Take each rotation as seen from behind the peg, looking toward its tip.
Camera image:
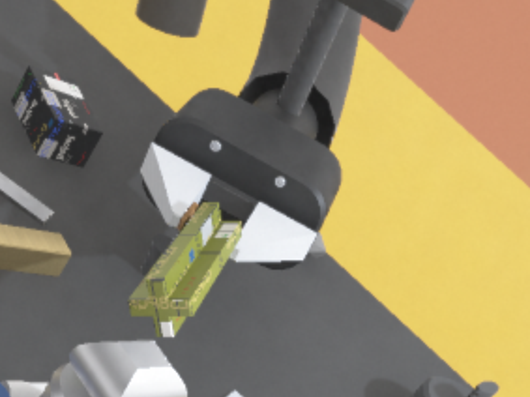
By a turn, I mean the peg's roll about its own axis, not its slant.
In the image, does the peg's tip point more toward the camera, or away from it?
toward

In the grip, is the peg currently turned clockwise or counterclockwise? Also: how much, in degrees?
clockwise, 31°

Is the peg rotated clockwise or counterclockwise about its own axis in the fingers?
clockwise
